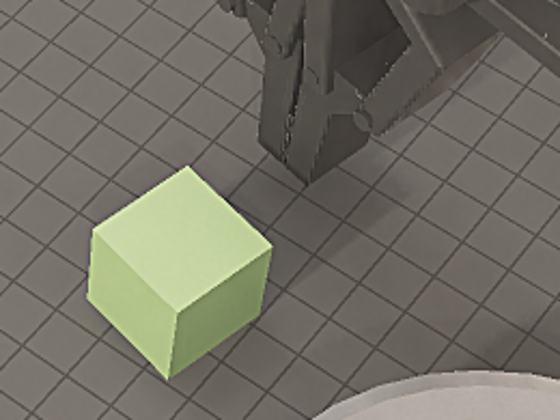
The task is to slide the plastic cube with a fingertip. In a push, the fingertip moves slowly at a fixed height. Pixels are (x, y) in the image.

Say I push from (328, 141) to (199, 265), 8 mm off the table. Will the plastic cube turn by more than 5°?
No.
